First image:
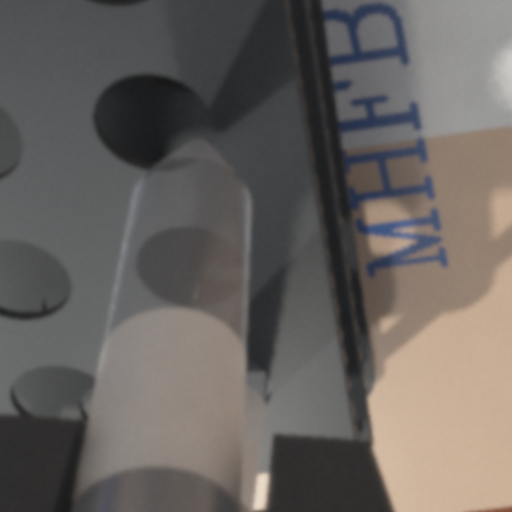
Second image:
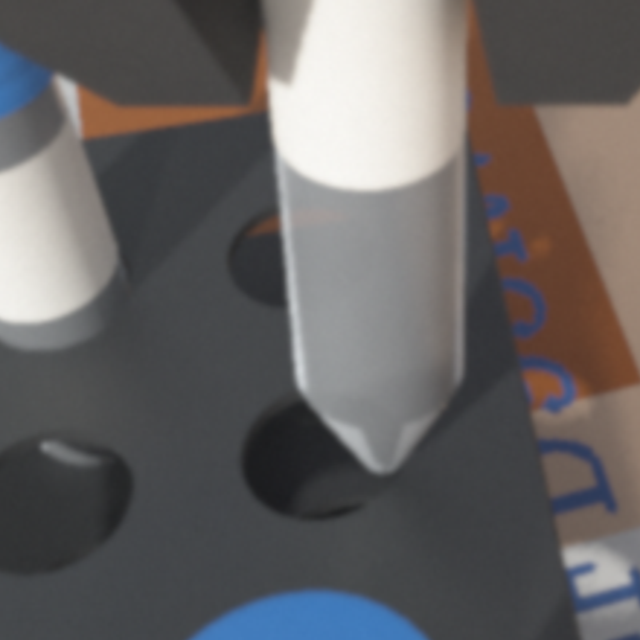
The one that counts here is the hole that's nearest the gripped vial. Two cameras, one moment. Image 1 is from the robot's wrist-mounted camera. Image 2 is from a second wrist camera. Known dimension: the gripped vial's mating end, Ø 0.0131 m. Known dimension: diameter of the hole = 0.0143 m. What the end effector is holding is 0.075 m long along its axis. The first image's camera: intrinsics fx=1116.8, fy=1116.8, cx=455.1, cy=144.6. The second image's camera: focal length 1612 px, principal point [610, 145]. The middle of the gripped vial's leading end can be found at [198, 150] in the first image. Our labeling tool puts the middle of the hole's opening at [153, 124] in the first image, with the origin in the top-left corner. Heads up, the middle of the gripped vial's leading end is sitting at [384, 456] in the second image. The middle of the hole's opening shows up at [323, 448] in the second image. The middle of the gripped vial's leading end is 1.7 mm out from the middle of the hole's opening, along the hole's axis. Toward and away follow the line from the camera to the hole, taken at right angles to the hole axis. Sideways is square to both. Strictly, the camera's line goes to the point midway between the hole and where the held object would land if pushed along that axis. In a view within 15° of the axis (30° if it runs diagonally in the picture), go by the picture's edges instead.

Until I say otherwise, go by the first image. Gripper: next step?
Tilt the gripped vial's rear end 4° left and 4° to the far side, pivoting on its leading end. Shift the gripped vial 6 mm left and 1 mm to the near side. Then push it straight in.
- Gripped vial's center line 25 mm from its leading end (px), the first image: [183, 280]
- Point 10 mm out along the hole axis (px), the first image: [138, 173]
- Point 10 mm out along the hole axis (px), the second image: [307, 378]
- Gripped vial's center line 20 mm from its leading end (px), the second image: [377, 294]
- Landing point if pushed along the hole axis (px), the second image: [386, 468]
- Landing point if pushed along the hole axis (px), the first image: [200, 142]
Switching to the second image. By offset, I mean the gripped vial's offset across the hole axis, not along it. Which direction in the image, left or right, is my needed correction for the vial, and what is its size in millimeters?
Left, 5 mm
